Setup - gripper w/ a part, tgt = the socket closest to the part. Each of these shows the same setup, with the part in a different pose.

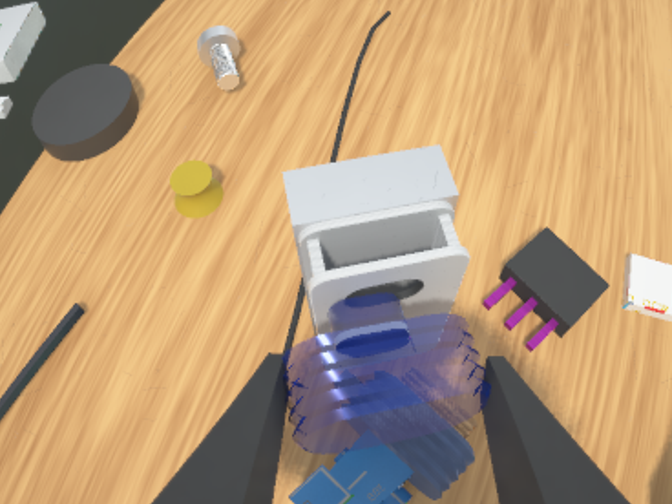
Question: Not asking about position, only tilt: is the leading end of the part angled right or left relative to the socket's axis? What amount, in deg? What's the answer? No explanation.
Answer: Left, 1.9°
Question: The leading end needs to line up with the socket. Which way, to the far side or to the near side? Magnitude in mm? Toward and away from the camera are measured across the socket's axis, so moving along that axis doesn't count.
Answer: Far side, 1.0 mm
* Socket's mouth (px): [384, 293]
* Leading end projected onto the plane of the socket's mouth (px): [360, 298]

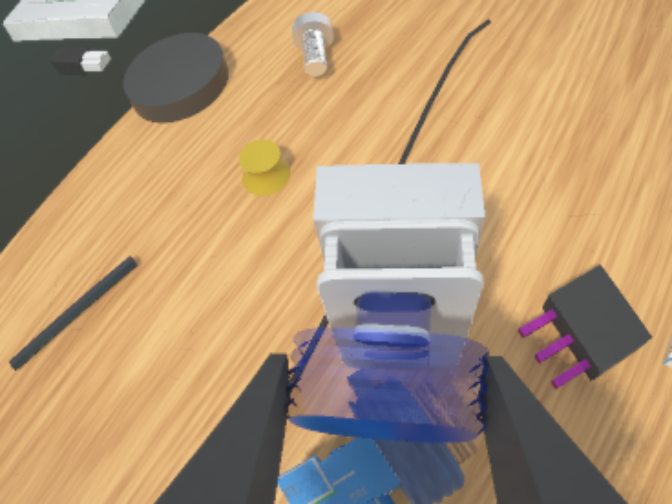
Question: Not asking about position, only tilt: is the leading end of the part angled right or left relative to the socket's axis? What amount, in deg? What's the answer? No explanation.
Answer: Right, 5.1°
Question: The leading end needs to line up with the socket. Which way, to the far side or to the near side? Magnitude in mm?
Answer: Far side, 3.7 mm
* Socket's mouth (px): [394, 302]
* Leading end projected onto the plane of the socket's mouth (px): [394, 296]

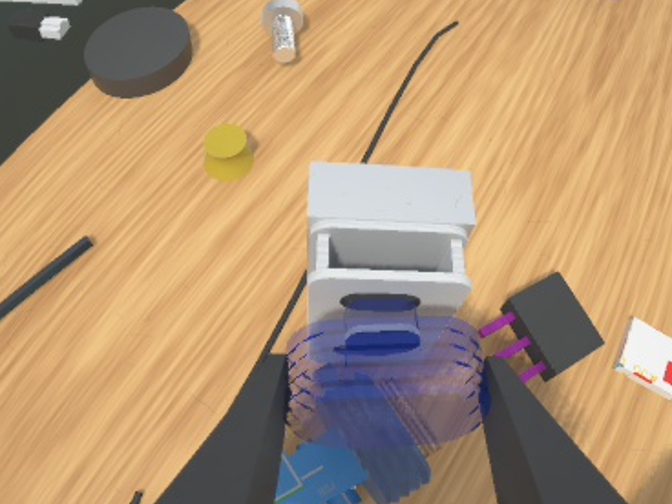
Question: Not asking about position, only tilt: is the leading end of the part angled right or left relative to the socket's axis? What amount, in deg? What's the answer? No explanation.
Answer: Left, 2.9°
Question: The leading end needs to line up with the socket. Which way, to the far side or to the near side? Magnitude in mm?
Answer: Near side, 0.3 mm
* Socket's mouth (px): [380, 302]
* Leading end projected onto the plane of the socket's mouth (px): [380, 303]

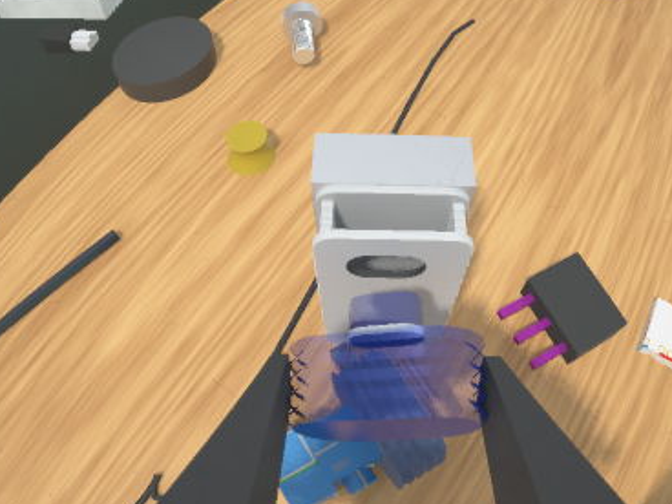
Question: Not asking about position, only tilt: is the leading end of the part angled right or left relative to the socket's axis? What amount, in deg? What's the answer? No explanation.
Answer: 0.0°
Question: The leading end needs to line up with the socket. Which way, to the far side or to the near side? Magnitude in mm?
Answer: Far side, 2.4 mm
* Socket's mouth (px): [386, 267]
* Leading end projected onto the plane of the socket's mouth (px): [386, 263]

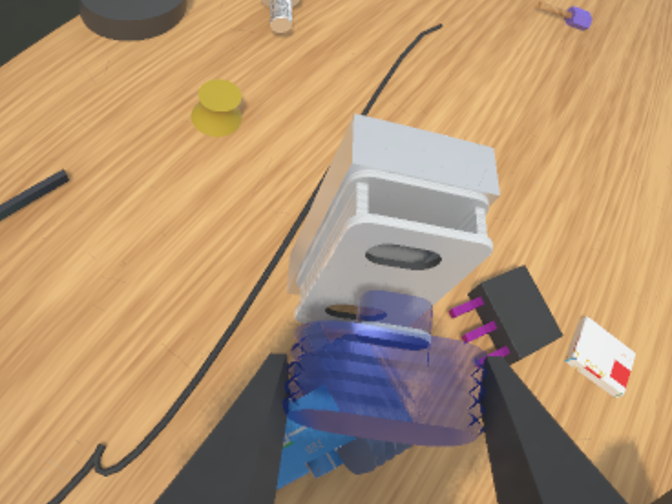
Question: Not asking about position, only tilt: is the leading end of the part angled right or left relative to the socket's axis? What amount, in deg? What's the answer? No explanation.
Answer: Right, 5.9°
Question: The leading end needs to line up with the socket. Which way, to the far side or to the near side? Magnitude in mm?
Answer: Far side, 4.4 mm
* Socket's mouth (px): [403, 257]
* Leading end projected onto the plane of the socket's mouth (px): [396, 250]

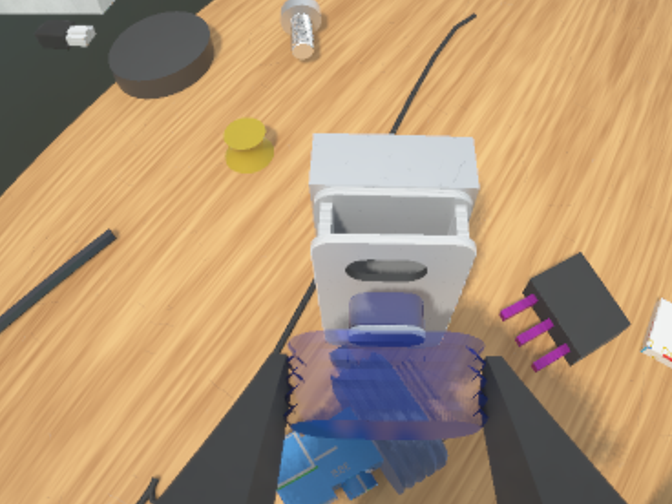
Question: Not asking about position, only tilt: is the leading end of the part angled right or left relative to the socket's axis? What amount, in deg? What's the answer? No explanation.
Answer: 0.0°
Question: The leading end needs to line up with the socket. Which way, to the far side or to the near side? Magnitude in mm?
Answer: 0.0 mm
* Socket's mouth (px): [386, 271]
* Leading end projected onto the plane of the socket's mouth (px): [386, 271]

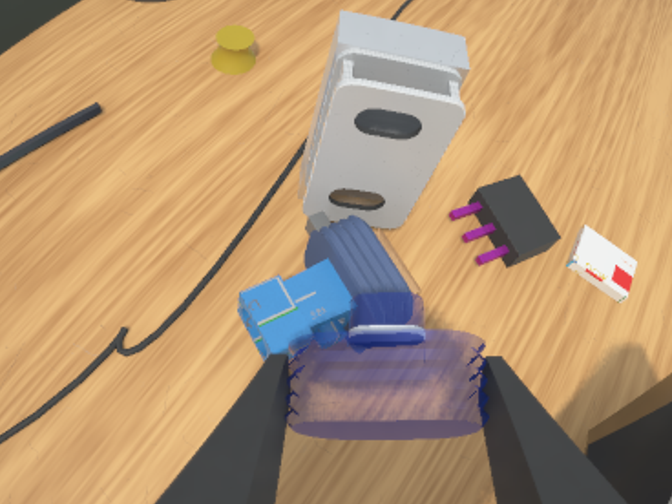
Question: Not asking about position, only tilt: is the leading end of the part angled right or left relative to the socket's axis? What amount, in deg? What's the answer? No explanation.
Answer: 0.0°
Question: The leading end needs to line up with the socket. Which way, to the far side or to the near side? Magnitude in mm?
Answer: Far side, 1.6 mm
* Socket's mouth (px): [388, 124]
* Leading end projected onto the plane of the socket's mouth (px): [385, 121]

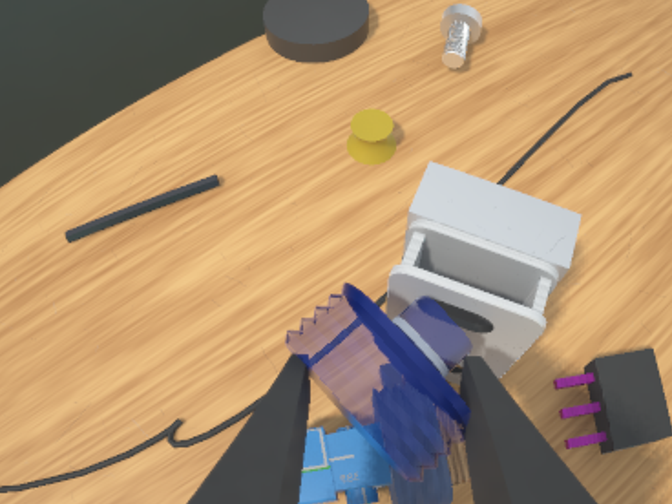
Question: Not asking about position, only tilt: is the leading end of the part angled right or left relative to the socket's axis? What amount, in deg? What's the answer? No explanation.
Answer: Right, 26.0°
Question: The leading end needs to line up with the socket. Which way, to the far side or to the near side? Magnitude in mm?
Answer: Far side, 5.9 mm
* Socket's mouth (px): [455, 316]
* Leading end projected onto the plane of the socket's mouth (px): [452, 306]
